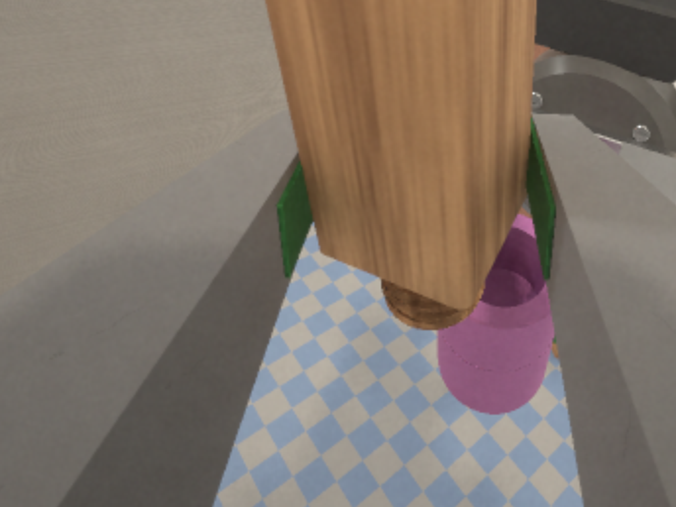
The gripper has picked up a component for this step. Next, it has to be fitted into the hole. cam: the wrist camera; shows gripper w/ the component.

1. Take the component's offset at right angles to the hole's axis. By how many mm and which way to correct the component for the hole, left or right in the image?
11 mm right

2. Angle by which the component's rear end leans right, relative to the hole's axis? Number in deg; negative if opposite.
-3

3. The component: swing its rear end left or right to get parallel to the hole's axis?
right

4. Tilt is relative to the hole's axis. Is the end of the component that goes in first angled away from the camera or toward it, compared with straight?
toward

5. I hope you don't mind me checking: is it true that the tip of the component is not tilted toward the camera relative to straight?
No

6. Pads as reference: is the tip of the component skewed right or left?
right

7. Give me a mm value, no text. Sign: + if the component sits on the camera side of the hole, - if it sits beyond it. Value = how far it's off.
12

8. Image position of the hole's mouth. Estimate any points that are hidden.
(502, 263)

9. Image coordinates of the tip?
(433, 285)

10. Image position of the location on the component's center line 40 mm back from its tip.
(417, 67)

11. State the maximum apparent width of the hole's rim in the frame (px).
92 px

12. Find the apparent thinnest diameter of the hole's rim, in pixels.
81 px

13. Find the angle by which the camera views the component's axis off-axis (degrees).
36°

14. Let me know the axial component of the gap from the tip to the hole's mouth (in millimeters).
12 mm

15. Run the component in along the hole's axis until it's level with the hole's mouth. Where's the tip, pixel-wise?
(434, 325)
